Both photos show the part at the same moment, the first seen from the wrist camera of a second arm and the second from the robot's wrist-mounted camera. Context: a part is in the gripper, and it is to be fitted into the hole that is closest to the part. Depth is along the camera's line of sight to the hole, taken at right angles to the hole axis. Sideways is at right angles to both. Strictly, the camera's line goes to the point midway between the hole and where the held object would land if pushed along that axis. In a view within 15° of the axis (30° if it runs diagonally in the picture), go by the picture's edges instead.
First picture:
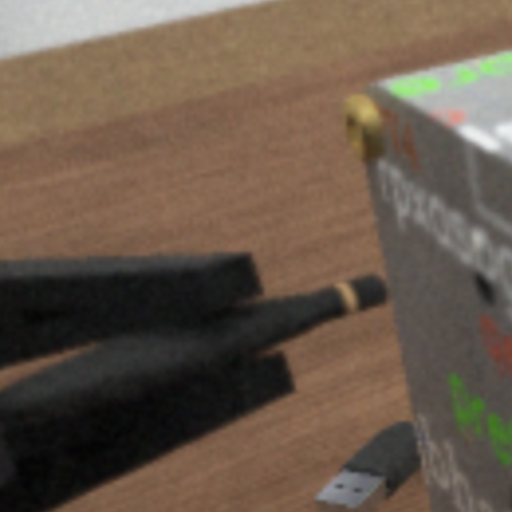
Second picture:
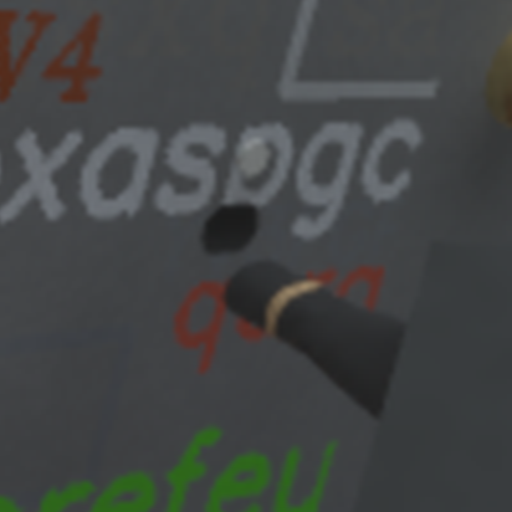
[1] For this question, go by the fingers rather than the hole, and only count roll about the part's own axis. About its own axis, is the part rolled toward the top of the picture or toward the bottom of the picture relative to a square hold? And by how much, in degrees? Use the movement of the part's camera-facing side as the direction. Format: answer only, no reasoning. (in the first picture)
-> down, 11°
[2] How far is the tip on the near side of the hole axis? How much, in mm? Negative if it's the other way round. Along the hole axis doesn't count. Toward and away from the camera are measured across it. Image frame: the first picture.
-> -5
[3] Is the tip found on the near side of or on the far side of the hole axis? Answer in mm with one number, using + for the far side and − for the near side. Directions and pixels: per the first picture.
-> 5
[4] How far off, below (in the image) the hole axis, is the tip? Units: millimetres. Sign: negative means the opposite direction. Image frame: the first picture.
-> -3
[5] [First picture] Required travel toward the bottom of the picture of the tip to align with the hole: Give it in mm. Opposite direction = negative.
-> 3
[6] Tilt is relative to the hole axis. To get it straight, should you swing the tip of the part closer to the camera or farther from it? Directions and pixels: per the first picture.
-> closer
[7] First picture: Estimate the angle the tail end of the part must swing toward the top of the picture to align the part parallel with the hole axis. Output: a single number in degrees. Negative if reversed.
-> 1
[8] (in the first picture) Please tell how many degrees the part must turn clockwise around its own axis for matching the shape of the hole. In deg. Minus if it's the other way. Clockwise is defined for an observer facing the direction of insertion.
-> 9
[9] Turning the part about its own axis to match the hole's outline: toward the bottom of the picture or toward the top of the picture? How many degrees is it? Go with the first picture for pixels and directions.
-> down, 9°
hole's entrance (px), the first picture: (485, 289)
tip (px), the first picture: (380, 288)
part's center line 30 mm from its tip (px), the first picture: (47, 392)
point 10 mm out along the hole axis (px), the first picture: (383, 320)
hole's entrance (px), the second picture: (230, 228)
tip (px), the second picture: (250, 284)
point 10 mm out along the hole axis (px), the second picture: (351, 298)
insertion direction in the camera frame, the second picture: [-0.76, -0.29, 0.58]
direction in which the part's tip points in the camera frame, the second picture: [-0.79, -0.29, 0.55]
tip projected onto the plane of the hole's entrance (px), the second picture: (153, 227)
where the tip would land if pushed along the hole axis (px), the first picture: (459, 264)
